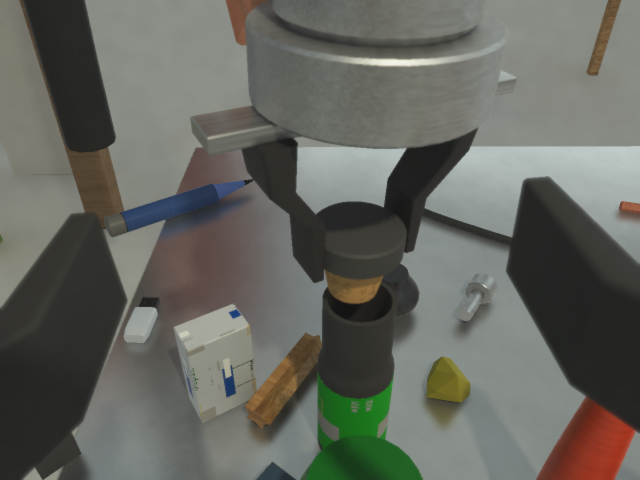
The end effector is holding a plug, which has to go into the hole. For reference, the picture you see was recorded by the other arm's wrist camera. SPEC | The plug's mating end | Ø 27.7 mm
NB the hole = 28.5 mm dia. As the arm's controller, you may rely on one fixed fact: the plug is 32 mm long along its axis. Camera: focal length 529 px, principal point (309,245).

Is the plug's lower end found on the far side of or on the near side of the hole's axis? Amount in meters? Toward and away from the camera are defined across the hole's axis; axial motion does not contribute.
Far side, 0.0017 m
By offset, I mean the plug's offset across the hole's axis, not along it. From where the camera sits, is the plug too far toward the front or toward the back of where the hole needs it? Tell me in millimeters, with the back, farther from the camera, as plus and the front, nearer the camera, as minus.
+1.7 mm
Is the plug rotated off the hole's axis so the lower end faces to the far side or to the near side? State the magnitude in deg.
Far side, 1°
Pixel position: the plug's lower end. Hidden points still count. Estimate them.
(352,286)
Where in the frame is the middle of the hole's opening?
(359,299)
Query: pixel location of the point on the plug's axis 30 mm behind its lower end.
(357,231)
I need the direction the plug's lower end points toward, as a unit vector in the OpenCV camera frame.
[-0.02, 0.79, 0.61]
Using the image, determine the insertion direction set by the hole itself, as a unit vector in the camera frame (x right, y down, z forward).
[0.01, 0.81, 0.59]
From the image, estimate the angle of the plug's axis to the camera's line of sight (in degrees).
48°
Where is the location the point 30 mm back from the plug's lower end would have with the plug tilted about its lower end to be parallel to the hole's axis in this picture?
(355,229)
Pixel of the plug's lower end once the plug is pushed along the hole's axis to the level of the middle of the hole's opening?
(352,296)
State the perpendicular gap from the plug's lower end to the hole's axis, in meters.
0.0039 m
